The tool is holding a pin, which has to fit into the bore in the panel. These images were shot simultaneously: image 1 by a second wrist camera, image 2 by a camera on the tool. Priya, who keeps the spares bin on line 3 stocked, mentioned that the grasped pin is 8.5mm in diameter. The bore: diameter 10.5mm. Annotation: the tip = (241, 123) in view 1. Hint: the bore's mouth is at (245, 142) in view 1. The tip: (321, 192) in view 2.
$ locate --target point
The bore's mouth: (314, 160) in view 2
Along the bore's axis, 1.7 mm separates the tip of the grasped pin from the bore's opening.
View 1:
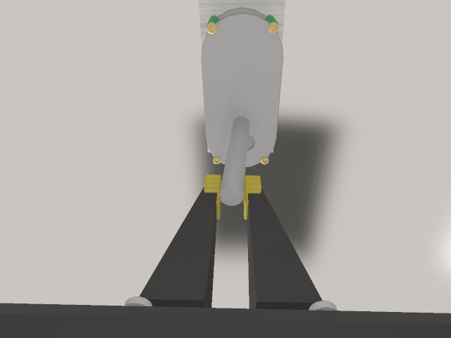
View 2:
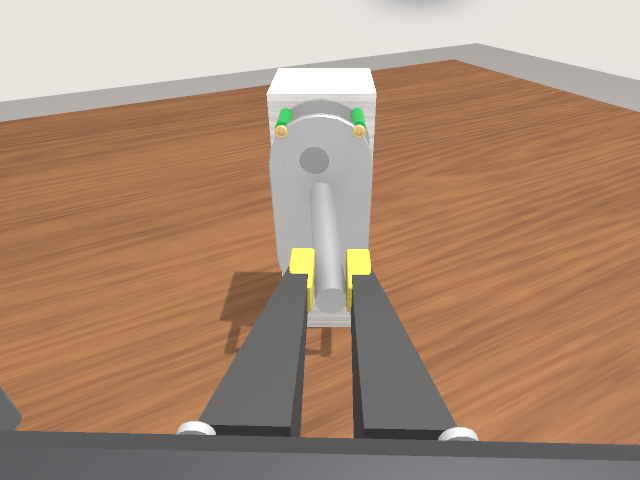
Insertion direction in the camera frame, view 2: [0.02, -0.57, 0.82]

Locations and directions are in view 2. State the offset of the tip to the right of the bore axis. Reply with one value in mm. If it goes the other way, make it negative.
3

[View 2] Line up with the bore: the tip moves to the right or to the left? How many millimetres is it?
3 mm left
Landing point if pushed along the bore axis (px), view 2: (321, 190)
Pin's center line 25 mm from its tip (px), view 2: (324, 229)

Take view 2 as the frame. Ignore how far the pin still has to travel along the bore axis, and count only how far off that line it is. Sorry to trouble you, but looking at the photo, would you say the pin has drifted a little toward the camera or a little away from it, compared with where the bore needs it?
away

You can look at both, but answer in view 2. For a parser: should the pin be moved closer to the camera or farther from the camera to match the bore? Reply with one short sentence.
It should be moved closer to the camera.

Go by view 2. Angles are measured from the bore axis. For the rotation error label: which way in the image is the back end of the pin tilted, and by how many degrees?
Right, 4°

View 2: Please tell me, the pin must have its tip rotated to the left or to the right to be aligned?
To the right.
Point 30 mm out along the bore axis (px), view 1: (246, 174)
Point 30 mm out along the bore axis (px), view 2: (310, 201)
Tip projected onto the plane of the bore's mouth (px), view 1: (241, 122)
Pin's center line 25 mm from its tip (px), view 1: (237, 148)
